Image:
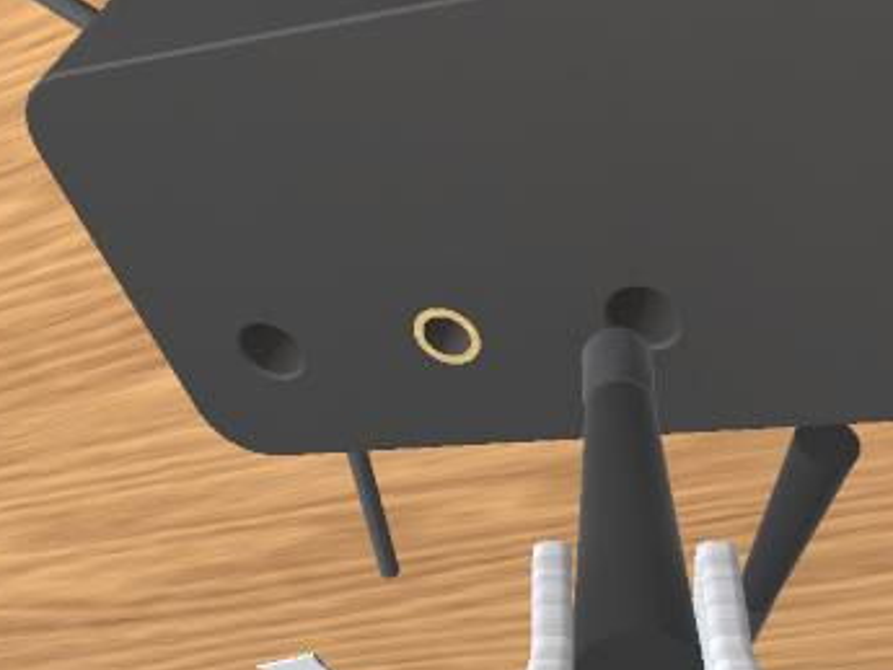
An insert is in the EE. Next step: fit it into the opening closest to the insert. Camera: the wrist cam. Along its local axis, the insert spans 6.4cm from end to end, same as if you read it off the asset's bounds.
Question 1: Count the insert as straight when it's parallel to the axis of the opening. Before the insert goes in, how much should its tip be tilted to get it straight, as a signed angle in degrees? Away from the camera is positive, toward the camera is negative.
-17°

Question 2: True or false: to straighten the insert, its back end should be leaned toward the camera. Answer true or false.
false

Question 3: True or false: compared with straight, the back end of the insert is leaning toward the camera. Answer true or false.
true

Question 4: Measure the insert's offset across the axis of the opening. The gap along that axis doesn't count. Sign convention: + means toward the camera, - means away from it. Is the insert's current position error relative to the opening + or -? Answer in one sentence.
The error is -.

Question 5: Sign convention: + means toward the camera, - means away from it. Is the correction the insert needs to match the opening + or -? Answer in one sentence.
The correction is +.

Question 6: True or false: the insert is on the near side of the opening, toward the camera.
False

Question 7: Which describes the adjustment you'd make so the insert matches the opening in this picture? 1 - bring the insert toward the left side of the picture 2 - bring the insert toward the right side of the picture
2

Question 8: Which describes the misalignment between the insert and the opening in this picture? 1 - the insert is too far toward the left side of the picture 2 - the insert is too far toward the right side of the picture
1

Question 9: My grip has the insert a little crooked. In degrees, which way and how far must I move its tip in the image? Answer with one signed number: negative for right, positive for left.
-12°
